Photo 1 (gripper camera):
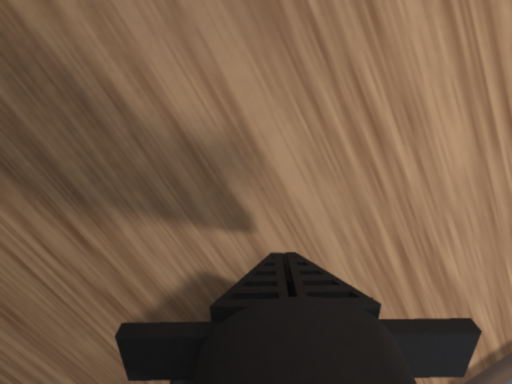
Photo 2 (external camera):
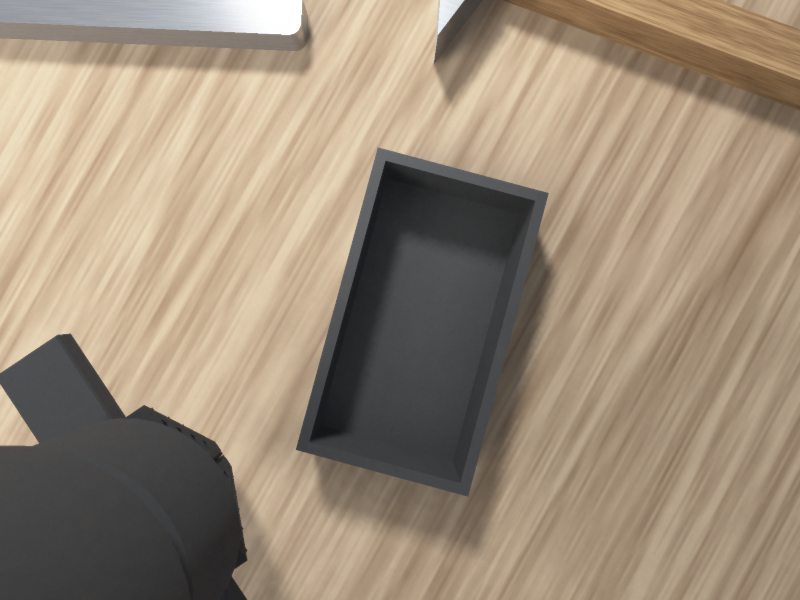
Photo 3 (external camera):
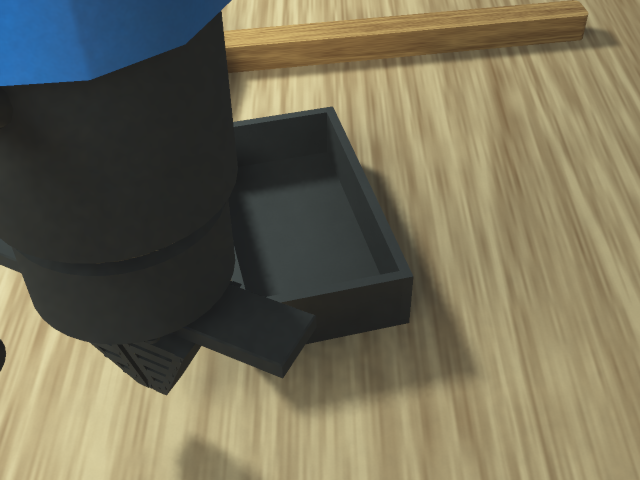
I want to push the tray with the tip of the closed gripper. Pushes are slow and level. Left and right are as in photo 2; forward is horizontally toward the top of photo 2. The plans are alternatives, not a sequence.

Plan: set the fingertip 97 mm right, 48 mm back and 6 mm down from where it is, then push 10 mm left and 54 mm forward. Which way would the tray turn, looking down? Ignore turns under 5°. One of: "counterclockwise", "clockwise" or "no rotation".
no rotation

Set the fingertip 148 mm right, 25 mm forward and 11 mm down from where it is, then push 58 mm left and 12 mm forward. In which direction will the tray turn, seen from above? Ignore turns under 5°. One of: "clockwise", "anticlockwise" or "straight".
clockwise

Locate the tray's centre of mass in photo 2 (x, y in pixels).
(420, 319)

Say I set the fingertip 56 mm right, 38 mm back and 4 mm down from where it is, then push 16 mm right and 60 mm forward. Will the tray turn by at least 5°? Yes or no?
No

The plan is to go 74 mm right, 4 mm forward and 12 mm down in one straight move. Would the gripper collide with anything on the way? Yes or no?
Yes

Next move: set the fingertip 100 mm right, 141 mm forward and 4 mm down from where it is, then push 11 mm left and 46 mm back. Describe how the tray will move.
It slides along with almost no turn.

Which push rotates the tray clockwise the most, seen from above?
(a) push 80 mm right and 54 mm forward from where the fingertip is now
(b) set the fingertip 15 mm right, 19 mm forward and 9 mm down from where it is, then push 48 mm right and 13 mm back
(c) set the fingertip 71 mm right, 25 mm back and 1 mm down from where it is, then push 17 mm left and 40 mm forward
(c)

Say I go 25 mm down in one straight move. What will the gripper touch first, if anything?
The table

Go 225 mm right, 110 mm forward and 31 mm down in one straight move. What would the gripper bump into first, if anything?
The tray

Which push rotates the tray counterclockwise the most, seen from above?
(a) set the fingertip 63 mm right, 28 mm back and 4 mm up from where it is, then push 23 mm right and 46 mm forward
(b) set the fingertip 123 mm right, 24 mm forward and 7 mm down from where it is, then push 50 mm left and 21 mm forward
(a)
